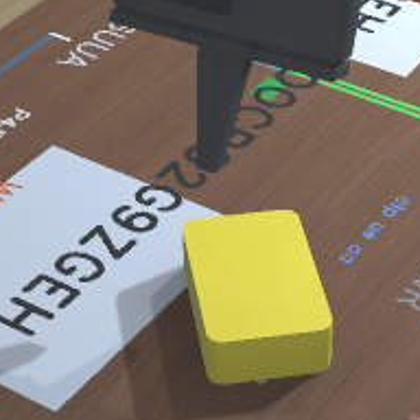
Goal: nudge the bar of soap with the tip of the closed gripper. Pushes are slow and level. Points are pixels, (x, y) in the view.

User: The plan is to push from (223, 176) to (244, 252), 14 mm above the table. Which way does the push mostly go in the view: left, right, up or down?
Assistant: down

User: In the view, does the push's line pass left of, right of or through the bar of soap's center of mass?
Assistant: Through it

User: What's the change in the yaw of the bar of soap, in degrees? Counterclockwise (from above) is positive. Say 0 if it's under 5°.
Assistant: 0
